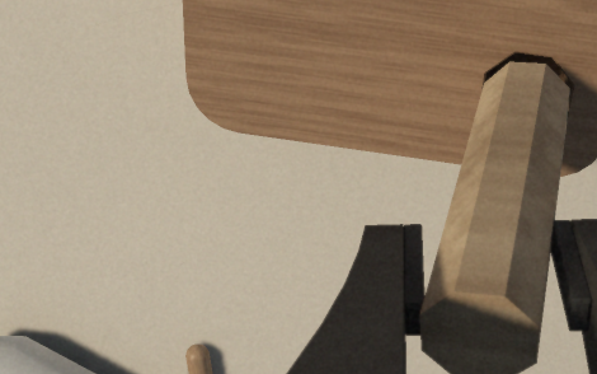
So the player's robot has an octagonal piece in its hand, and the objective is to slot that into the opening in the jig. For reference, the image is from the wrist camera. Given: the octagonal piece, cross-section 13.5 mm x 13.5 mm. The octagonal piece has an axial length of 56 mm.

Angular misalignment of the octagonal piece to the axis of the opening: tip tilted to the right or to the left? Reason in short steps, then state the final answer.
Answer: Tip at (525, 101)
50 mm back along its center line: (485, 306)
If it were straight, that would be at (517, 285)
The difference has a component of 31.9 px to the left
At about 8.61 px/mm, that's 31.9 / 8.61 = 3.7 mm
Its rear end leans asin(3.7 / 50) = 4° that way, so its tip points to the right
Answer: Right
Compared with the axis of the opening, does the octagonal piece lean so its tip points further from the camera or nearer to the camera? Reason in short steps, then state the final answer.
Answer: Tip at (525, 101)
50 mm back along its center line: (485, 306)
If it were straight, that would be at (517, 285)
The difference has a component of 24.3 px further from the camera
At about 6.89 px/mm, that's 24.3 / 6.89 = 3.5 mm
Its rear end leans asin(3.5 / 50) = 4° that way, so its tip points nearer to the camera
Answer: Nearer
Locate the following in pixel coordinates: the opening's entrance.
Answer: (526, 96)
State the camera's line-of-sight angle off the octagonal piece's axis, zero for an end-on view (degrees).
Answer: 29°
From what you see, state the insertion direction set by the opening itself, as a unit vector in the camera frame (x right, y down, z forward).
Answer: [0.13, -0.56, 0.82]
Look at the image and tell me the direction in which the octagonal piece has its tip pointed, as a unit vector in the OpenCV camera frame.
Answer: [0.20, -0.61, 0.77]
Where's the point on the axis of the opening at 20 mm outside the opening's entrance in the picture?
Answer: (523, 154)
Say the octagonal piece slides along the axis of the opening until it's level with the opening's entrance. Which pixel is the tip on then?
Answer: (526, 95)
